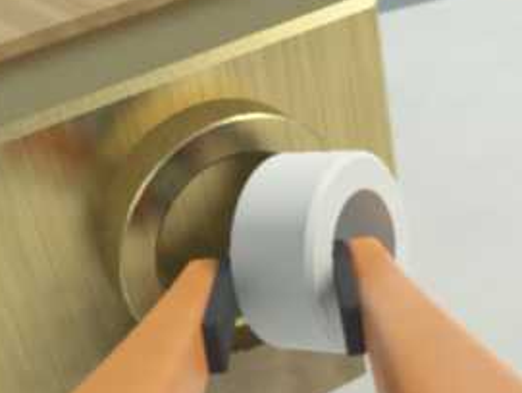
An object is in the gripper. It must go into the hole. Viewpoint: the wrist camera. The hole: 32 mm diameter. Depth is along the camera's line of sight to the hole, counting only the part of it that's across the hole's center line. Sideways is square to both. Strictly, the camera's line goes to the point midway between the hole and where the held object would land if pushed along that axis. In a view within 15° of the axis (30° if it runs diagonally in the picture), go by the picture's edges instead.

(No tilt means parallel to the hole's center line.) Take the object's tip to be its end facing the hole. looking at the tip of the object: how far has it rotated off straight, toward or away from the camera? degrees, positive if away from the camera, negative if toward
-10°
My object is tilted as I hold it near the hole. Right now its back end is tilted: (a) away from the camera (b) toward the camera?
a
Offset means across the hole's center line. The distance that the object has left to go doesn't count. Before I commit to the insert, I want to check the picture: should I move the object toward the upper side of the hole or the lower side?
Move it toward the lower side in the picture.
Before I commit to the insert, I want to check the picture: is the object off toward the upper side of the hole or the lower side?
It's off toward the upper side in the picture.
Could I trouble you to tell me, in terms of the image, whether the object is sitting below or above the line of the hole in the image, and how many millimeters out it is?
Above, 3.7 mm
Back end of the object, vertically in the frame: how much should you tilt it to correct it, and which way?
29°, down
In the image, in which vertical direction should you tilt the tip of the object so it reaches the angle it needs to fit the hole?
Up
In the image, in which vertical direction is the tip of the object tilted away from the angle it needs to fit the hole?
Down
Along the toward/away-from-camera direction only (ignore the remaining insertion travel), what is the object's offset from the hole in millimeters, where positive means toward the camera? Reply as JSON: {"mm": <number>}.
{"mm": 4.9}
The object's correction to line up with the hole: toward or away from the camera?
Away
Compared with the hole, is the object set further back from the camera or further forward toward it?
Further forward
